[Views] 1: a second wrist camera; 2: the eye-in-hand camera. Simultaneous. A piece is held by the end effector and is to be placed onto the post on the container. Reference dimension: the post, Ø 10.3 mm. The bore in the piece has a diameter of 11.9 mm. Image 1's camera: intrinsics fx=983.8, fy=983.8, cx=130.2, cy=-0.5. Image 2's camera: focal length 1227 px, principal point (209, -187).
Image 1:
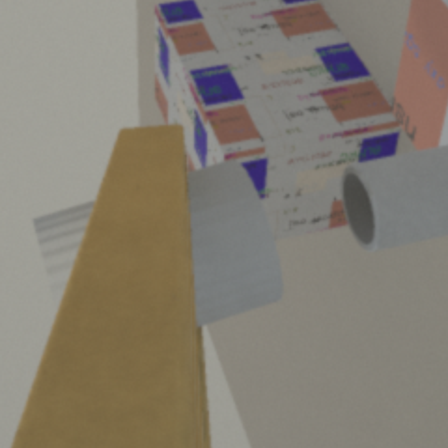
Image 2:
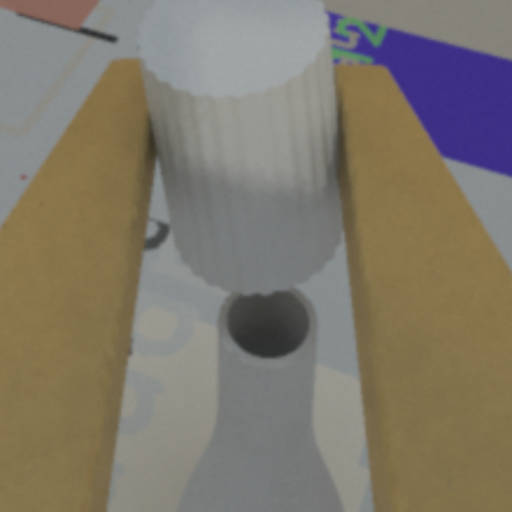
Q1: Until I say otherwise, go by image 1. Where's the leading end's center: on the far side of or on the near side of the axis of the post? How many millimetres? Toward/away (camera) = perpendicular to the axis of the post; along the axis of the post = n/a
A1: 3 mm to the far side
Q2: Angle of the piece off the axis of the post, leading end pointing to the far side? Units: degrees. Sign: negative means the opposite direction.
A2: -4
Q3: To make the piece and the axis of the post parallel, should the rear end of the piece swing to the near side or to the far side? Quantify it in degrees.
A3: 4° to the near side
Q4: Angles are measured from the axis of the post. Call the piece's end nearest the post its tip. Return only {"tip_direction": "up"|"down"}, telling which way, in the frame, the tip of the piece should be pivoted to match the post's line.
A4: {"tip_direction": "down"}
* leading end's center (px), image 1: (255, 228)
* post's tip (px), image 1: (358, 208)
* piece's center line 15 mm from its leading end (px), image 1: (133, 266)
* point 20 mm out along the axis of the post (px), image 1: (195, 242)
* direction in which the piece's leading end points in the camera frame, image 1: [0.96, -0.26, 0.14]
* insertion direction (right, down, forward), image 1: [0.97, -0.16, 0.18]
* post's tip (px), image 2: (268, 321)
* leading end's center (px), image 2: (258, 221)
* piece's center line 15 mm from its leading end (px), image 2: (243, 109)
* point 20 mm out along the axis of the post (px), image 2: (272, 184)
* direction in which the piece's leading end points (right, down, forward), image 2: [0.11, 0.85, 0.51]
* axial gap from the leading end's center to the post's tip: 12 mm
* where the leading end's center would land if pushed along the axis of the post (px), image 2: (256, 301)
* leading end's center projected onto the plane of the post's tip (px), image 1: (350, 208)
